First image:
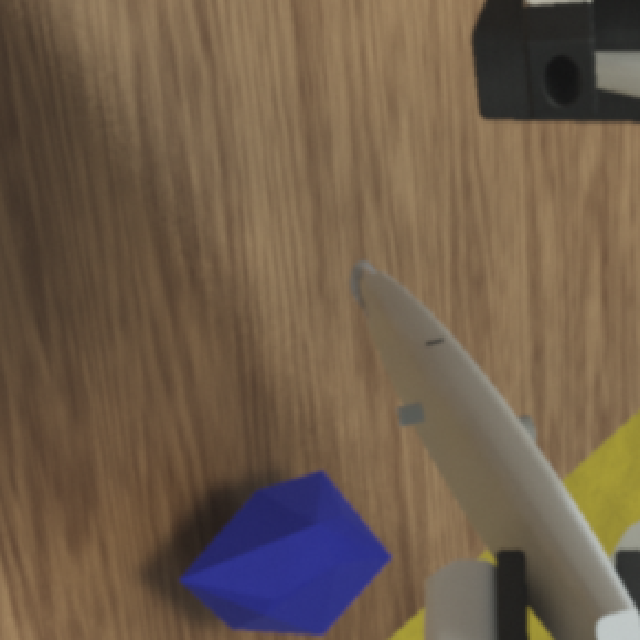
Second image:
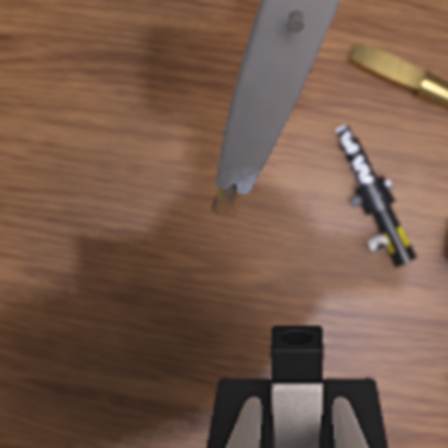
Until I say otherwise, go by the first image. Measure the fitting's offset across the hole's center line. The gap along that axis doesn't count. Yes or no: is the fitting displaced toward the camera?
No
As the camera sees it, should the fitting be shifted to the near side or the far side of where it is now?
the near side
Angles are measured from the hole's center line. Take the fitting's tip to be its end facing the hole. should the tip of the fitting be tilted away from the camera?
no
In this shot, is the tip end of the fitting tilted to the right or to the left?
It's tilted to the left.
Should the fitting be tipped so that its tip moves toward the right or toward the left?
Its tip should move toward the right.
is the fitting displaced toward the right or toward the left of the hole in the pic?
toward the left
